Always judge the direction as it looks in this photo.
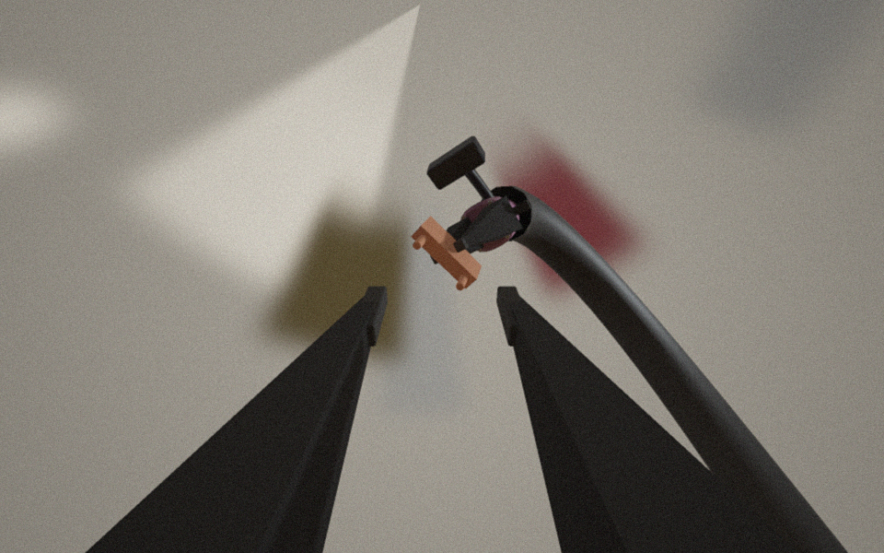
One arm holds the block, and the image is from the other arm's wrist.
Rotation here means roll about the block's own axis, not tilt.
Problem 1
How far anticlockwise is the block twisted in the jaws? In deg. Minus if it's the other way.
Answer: +15

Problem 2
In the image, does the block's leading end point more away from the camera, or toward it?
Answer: toward

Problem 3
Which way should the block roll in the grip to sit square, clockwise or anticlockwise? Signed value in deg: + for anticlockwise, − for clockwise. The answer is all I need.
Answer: -15
